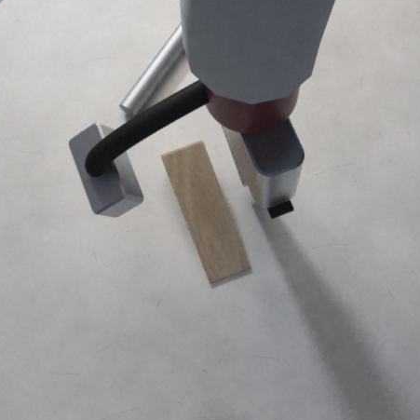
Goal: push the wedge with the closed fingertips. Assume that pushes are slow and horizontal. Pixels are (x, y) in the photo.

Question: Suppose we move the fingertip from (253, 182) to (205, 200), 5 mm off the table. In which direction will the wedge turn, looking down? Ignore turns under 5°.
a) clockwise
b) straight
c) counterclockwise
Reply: b
